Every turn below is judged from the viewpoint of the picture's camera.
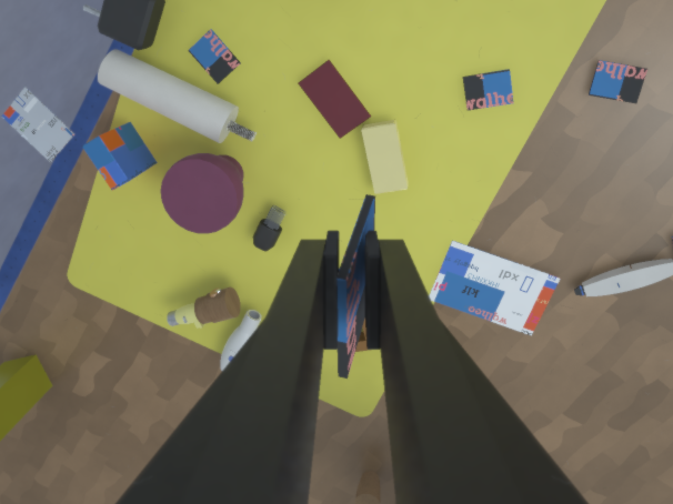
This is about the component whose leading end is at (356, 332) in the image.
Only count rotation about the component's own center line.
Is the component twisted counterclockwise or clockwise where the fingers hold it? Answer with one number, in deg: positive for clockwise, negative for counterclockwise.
+14
